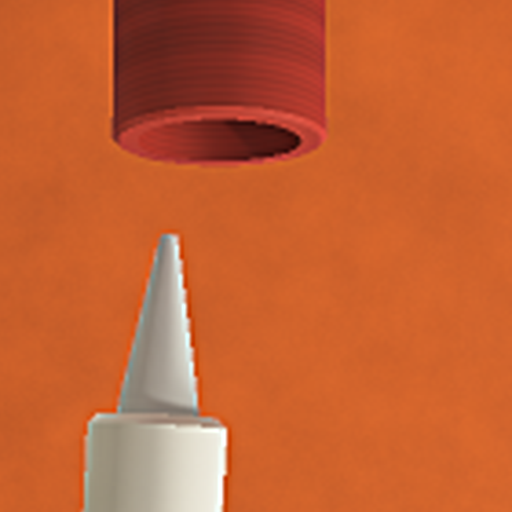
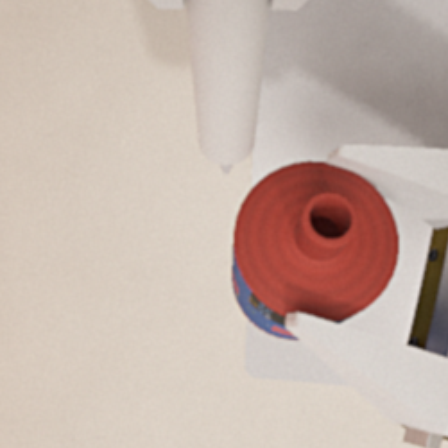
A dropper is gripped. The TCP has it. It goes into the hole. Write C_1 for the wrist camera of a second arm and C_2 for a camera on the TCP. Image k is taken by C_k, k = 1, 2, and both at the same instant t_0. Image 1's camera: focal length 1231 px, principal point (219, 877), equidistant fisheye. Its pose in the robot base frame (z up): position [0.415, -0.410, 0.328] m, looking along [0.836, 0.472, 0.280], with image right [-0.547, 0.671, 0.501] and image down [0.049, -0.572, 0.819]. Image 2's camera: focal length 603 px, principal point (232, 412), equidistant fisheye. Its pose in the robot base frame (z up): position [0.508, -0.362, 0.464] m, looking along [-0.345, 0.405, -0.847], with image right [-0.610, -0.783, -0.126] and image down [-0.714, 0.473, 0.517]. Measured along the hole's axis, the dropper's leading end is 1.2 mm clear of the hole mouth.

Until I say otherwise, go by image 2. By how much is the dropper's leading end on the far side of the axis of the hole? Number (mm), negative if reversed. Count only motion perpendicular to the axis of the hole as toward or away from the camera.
4.6
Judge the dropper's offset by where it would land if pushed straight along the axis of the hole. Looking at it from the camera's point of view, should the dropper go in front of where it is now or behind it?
front
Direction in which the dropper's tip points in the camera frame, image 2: [-0.01, 0.02, 1.00]
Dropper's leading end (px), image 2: (226, 171)
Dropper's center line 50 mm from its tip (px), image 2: (227, 66)
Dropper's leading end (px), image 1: (168, 236)
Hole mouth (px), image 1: (219, 141)
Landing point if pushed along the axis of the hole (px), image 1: (168, 224)
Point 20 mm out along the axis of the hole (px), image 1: (219, 411)
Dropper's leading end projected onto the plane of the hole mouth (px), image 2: (226, 173)
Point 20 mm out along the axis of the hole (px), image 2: (345, 195)
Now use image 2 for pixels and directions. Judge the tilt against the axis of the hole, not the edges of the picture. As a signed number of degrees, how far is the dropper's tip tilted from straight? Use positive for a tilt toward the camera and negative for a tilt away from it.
+3.5°
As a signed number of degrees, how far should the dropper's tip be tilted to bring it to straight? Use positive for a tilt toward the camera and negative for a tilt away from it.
-3.5°
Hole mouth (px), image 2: (330, 218)
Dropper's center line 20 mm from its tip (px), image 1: (156, 441)
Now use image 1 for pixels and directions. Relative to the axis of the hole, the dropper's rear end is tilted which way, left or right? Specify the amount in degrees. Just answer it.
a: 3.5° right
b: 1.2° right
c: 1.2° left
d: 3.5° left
d
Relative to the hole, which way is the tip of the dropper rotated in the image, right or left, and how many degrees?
Right, 3.5 degrees
